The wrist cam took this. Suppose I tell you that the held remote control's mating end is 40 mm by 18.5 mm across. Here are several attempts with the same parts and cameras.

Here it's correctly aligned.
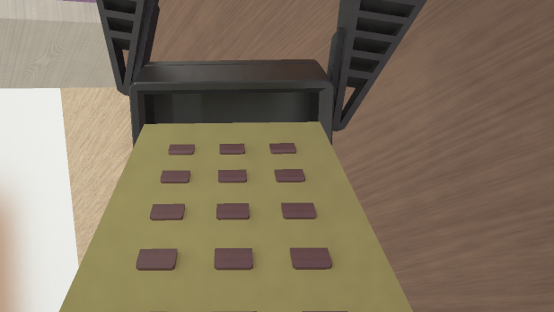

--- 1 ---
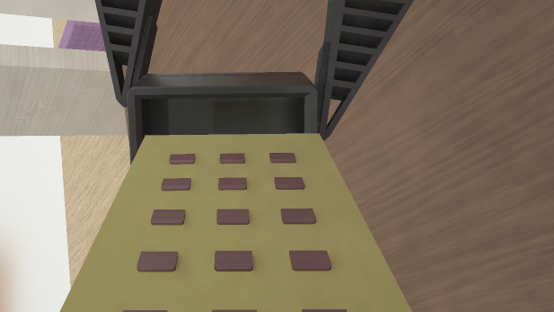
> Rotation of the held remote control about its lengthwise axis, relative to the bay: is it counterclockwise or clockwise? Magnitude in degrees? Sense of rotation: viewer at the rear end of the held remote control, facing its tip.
0°
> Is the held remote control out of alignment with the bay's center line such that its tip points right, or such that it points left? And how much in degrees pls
0°
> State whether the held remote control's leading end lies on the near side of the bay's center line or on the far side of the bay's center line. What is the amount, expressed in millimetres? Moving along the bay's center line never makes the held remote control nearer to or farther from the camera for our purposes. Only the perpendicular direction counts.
1.2 mm to the far side
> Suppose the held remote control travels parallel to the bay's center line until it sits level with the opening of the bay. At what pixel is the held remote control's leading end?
(232, 144)
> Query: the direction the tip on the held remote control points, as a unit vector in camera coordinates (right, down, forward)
[0.02, -0.23, 0.97]

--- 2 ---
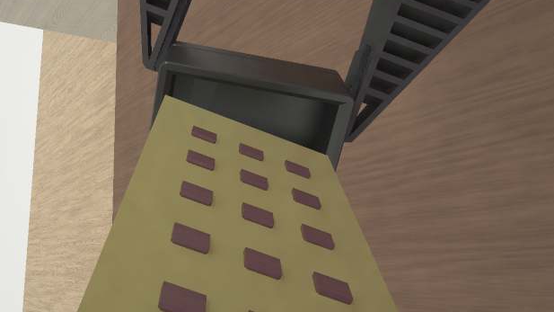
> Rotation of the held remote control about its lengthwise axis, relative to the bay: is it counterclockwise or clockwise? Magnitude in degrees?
11° clockwise
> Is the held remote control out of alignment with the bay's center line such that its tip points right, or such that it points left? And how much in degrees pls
1° left
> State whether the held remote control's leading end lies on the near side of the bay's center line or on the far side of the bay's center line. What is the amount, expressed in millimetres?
1.0 mm to the near side
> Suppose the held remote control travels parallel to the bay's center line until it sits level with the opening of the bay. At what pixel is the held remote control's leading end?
(233, 128)
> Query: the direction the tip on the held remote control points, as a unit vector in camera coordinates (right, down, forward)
[0.02, -0.28, 0.96]
